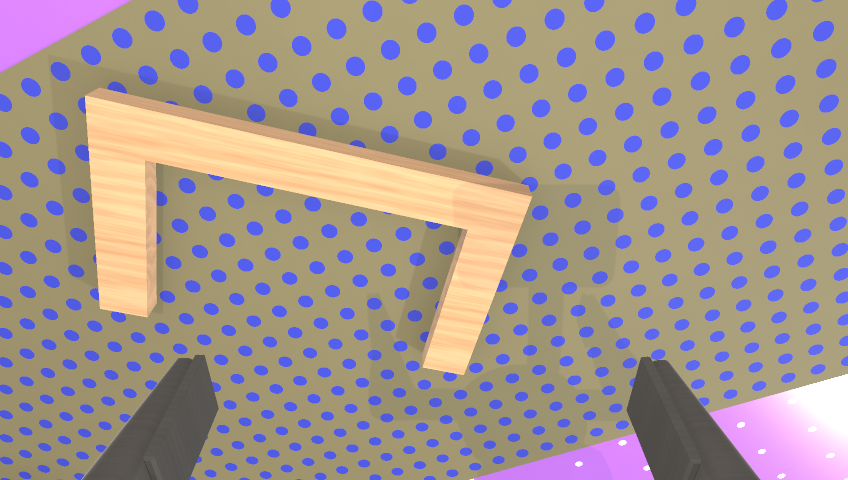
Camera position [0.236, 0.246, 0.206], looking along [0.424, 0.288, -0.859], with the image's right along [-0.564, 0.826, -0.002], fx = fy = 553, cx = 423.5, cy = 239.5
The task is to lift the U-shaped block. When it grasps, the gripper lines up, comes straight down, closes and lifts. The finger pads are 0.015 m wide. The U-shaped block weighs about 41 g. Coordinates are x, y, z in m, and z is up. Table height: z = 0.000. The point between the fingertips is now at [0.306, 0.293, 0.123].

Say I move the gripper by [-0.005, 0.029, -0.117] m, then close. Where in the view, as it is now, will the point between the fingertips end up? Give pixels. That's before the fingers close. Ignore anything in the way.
[490, 190]

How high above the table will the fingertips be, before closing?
0.006 m

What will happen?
A finger hits the U-shaped block on the way in.

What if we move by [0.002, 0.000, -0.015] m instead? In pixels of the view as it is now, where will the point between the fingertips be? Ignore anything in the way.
[418, 339]

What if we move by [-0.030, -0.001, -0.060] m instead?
[482, 155]

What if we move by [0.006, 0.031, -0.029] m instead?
[504, 362]

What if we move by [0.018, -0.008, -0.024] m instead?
[359, 342]

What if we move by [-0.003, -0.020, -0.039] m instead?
[363, 230]

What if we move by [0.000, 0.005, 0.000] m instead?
[442, 392]

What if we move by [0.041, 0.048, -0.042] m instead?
[475, 423]

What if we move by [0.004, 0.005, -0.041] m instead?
[429, 289]
